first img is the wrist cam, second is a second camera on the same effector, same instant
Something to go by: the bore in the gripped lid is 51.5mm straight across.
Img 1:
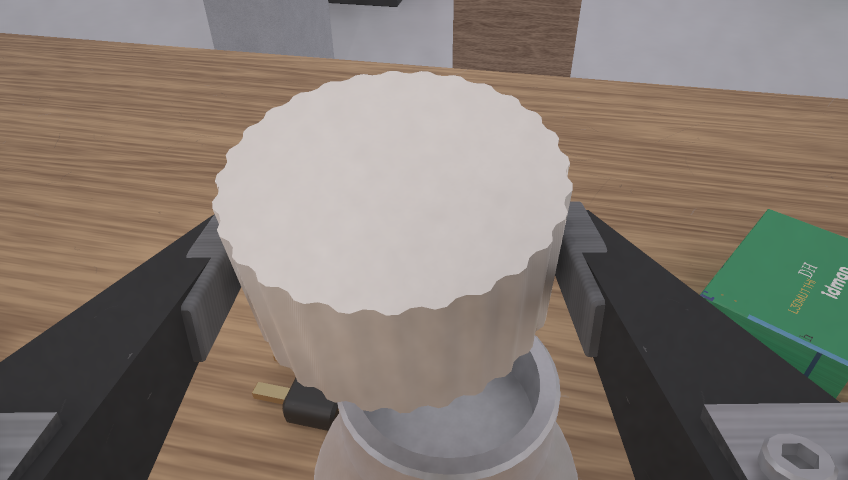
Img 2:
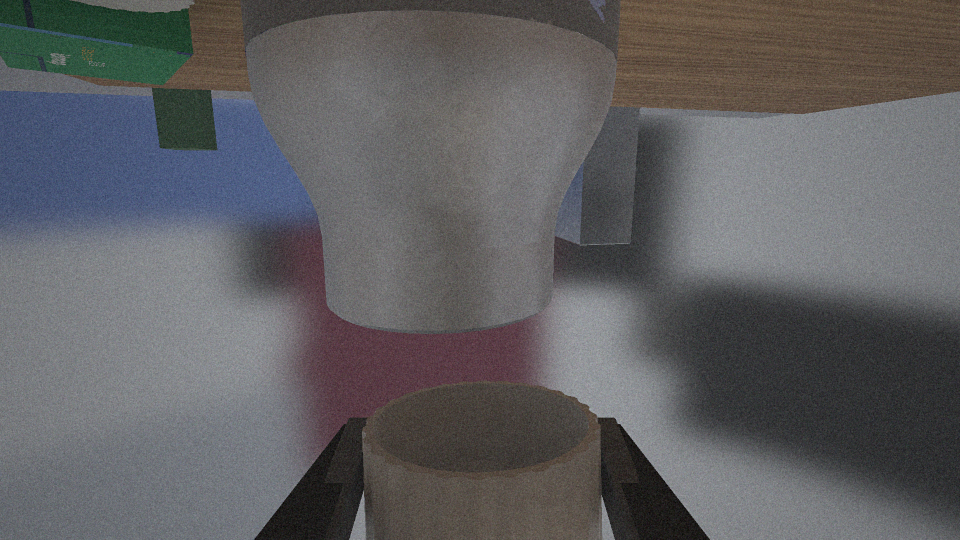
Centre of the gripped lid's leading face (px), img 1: [403, 276]
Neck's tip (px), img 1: [447, 374]
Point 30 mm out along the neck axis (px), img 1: [449, 277]
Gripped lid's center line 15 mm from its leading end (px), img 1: [397, 223]
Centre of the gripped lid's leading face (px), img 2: [481, 416]
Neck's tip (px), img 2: [442, 296]
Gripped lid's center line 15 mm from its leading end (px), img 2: [482, 477]
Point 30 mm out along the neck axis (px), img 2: [444, 413]
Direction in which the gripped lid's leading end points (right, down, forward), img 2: [-0.02, -1.00, -0.03]
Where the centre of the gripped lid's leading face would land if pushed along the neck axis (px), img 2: [481, 296]
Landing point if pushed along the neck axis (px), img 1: [407, 376]

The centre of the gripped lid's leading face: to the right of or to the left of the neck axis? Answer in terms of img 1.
Left

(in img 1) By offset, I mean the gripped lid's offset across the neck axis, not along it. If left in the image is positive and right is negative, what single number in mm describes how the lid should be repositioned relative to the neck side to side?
-9.2 mm

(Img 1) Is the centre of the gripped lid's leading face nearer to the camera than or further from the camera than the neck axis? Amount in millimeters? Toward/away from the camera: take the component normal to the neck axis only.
0.5 mm nearer

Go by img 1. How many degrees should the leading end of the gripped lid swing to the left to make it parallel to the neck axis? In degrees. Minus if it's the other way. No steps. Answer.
2

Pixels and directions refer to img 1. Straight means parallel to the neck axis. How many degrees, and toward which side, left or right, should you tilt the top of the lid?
2 degrees, right

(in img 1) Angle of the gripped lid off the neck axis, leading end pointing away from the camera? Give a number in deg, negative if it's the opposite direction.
9

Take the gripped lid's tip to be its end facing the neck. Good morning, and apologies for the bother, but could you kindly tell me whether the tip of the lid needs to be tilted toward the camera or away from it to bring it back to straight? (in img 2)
Toward

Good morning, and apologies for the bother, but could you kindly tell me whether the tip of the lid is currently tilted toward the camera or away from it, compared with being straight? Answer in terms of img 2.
Away
